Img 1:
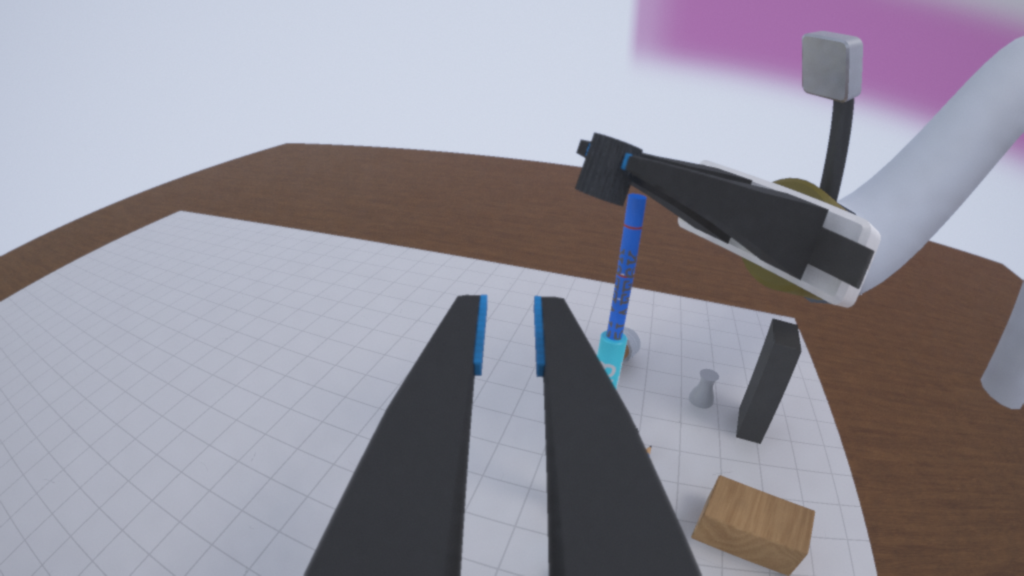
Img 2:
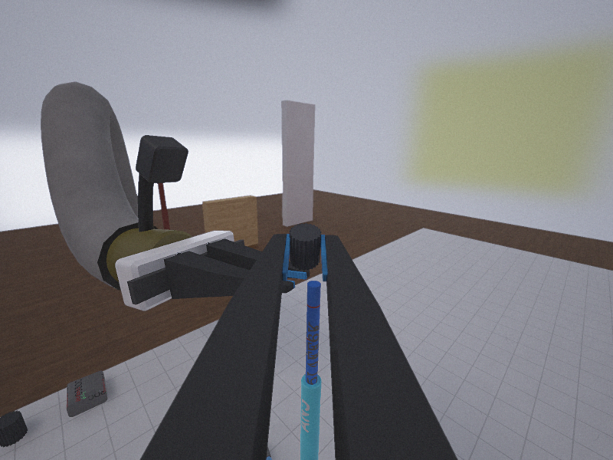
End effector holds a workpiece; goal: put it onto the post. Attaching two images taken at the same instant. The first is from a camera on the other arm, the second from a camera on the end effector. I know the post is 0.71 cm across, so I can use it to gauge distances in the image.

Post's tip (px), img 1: (637, 196)
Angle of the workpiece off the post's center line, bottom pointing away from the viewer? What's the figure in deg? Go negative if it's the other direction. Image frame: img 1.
-12
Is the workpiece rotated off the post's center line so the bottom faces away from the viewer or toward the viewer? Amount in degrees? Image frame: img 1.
12° toward
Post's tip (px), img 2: (314, 283)
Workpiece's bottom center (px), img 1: (599, 197)
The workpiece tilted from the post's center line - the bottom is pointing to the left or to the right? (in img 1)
Left
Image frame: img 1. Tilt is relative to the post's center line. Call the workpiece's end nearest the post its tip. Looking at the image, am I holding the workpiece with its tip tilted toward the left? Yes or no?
Yes
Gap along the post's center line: 2.8 mm
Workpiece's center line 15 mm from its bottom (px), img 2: (305, 240)
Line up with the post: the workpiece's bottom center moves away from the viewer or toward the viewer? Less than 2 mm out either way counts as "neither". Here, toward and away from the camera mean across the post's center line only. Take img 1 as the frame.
Away
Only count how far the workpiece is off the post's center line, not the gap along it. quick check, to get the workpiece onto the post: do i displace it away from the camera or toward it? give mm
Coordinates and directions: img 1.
away from the camera, 19.6 mm
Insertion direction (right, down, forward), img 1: [-0.05, 0.89, 0.46]
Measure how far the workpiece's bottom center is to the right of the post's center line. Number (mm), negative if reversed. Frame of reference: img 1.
-13.8
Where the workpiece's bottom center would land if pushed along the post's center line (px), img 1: (598, 204)
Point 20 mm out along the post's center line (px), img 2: (315, 247)
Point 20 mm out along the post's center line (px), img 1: (644, 145)
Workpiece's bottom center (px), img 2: (304, 260)
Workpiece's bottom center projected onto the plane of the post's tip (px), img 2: (304, 264)
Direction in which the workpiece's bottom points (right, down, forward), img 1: [-0.31, 0.90, 0.30]
